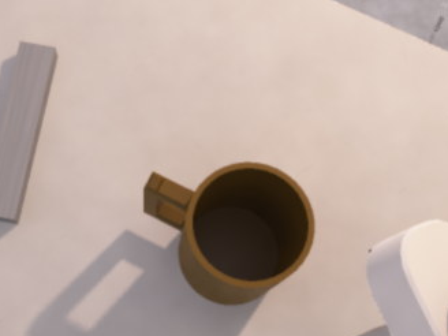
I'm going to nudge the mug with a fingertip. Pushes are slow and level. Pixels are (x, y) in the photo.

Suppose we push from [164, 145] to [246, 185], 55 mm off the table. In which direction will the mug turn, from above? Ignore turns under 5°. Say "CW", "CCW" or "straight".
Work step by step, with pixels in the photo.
In the photo, it goes mostly right.
The center of mass is at [228, 237]. Projected to the push's height, it's at [231, 232].
The push's line passes above the center of mass.
Pushing right, above the center of mass, turns it clockwise.
Answer: CW
